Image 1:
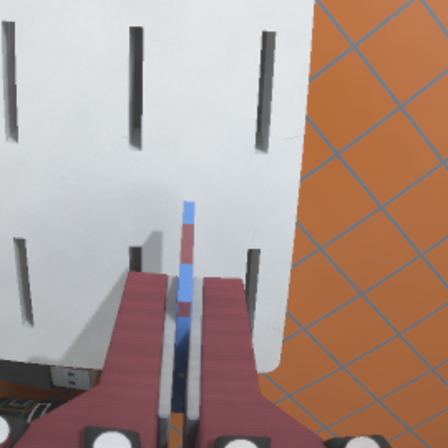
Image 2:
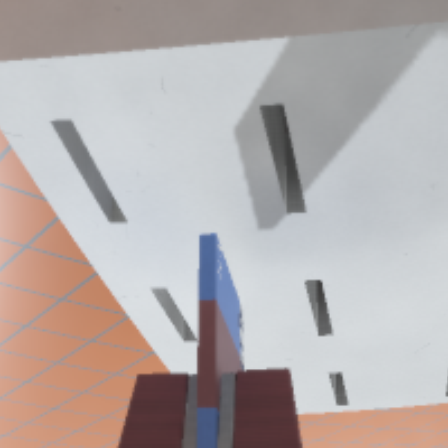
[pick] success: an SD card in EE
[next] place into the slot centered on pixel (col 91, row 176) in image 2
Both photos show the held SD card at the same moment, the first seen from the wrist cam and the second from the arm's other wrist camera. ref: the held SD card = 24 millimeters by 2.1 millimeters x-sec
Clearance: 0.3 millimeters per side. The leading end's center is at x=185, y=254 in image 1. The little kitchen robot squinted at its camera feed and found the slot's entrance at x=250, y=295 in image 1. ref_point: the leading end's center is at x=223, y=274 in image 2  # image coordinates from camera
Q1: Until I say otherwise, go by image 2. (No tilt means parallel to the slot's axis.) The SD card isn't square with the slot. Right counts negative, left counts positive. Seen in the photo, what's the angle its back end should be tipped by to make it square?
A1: 1.5°

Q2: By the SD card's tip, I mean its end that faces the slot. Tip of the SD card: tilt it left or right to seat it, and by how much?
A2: Right by 1.5°
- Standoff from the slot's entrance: 7 mm
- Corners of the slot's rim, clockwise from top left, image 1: x=247, y=248, x=260, y=248, x=252, y=338, x=240, y=338

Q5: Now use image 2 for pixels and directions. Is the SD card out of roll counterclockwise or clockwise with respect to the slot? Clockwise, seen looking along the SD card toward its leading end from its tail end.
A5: Clockwise
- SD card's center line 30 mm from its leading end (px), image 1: x=180, y=353
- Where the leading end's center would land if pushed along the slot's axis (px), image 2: x=224, y=227
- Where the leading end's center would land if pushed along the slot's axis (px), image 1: x=185, y=236
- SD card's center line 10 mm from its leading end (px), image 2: x=223, y=344
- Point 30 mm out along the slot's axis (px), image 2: x=63, y=404

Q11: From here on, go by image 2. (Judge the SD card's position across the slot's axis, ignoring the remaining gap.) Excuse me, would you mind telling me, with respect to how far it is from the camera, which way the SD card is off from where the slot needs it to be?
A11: Too far from the camera
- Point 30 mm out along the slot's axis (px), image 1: x=266, y=389
